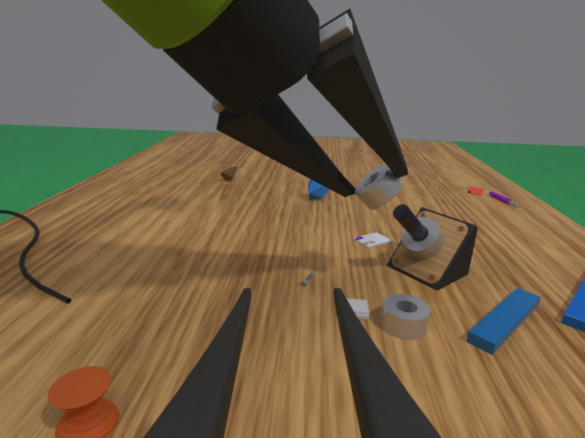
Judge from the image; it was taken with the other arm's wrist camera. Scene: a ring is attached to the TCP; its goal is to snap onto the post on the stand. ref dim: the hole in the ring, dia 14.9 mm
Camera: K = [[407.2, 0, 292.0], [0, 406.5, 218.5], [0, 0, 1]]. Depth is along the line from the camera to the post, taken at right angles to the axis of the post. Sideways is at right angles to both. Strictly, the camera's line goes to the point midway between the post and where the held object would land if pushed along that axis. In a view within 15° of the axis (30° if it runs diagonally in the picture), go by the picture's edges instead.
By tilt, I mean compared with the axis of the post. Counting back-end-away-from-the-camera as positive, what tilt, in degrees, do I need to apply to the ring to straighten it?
-30 degrees
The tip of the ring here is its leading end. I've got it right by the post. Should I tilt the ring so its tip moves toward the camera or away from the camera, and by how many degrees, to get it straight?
Tip away from the camera, 30°
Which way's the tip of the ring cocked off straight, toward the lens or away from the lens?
Toward
